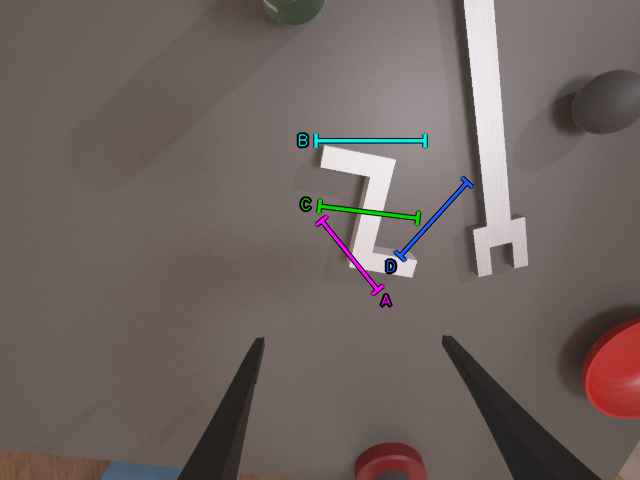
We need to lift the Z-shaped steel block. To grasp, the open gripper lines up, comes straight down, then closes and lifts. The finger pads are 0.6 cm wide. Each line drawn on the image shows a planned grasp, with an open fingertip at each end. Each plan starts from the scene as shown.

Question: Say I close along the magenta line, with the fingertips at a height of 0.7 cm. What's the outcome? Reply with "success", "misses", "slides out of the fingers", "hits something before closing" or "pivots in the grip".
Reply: slides out of the fingers

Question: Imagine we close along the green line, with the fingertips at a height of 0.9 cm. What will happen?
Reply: It's held firmly, and lifts cleanly.
